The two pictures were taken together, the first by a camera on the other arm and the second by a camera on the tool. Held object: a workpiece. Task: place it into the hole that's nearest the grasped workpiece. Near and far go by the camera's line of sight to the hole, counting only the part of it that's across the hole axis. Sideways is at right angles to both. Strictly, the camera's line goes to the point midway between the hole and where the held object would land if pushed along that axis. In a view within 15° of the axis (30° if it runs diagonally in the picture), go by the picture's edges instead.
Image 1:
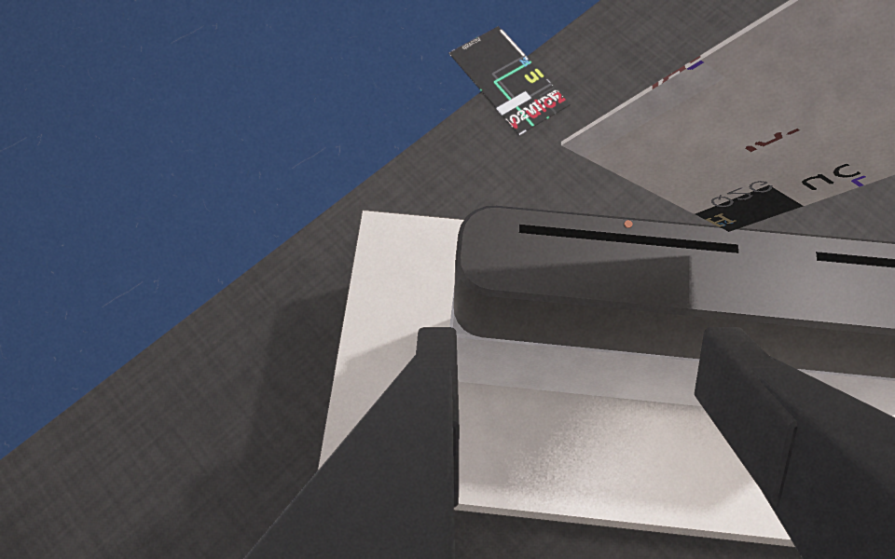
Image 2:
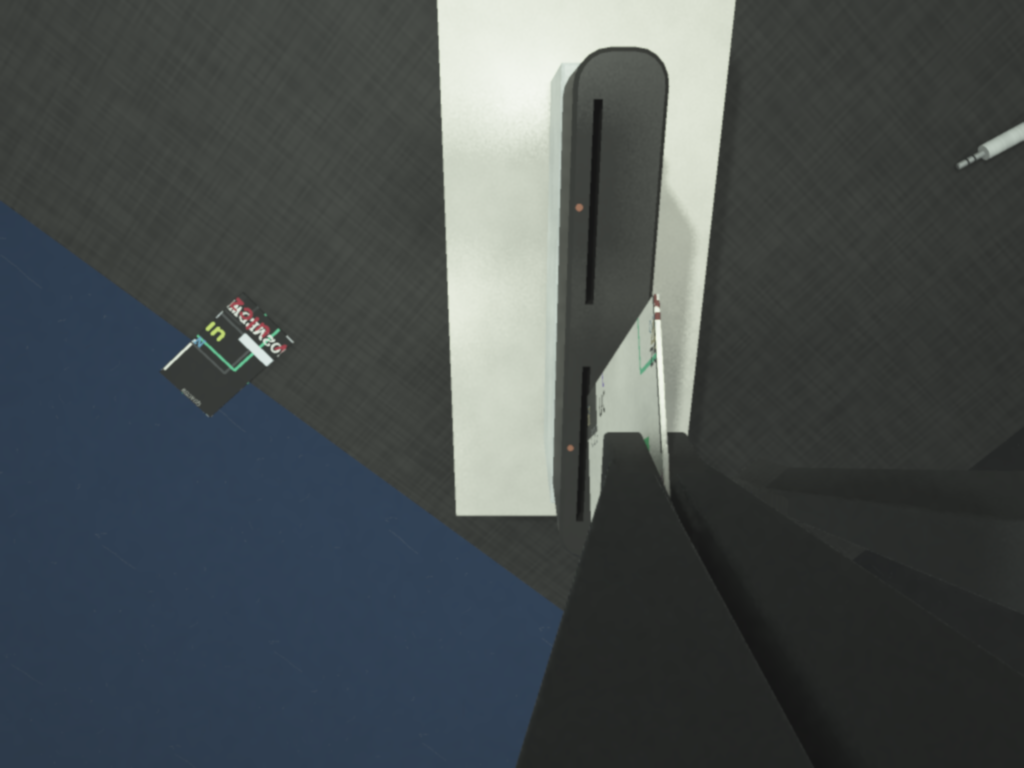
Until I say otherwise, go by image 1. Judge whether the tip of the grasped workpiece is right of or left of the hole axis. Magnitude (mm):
1.1 mm left

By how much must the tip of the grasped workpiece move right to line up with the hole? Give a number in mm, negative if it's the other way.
1.1

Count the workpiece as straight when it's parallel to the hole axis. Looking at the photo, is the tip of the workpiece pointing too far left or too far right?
It's pointing too far left.

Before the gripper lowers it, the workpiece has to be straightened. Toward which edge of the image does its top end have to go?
Left

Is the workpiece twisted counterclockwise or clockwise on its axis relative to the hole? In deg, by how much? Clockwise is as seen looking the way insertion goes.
0°
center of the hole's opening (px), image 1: x=628, y=238
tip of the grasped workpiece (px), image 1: x=652, y=191
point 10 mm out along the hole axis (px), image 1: x=639, y=220
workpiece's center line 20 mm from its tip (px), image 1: x=735, y=153
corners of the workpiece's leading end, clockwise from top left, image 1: x=565, y=144, x=724, y=227, x=724, y=230, x=565, y=148
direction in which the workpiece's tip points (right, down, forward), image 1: [-0.55, 0.25, 0.80]
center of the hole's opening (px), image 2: x=582, y=447
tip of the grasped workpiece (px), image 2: x=591, y=488
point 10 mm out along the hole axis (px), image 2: x=586, y=462
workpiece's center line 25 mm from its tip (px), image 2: x=604, y=483
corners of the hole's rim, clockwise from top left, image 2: x=582, y=366, x=590, y=366, x=583, y=521, x=575, y=521
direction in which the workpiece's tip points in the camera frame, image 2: [-0.01, 0.22, 0.98]
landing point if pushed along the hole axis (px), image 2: x=582, y=451
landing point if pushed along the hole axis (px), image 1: x=623, y=238

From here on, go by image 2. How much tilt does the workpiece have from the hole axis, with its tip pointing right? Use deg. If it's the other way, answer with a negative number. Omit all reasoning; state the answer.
-8

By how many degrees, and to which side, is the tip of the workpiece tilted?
8° to the left
